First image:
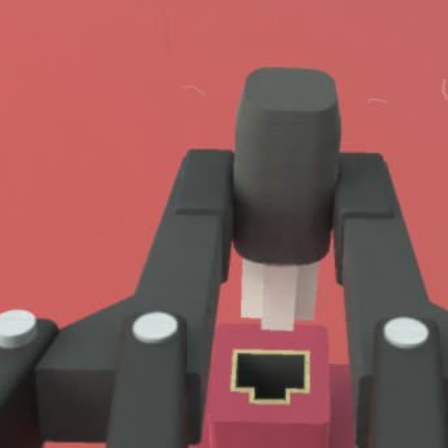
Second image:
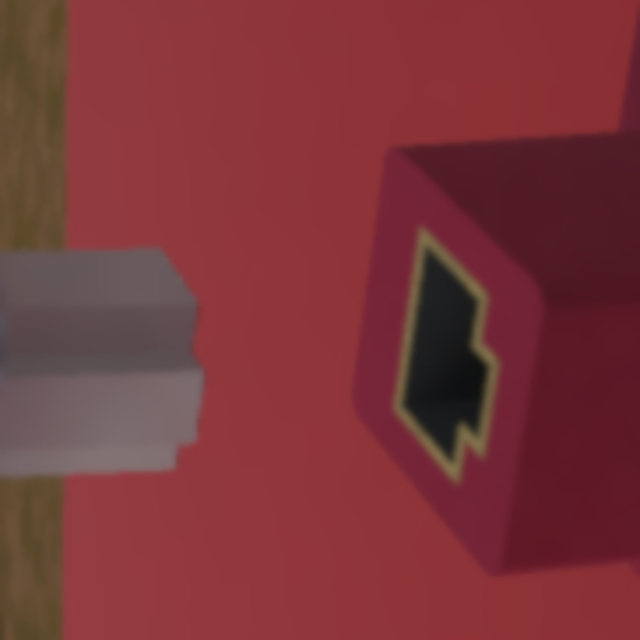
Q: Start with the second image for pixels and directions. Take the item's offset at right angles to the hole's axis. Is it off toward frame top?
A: Yes
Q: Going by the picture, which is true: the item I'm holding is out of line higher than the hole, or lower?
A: higher
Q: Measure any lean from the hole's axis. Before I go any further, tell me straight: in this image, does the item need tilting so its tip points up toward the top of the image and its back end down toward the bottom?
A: Yes
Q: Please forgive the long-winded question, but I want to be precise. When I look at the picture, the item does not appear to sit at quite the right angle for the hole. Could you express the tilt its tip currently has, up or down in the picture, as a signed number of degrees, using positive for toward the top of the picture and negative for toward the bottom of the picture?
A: -3°
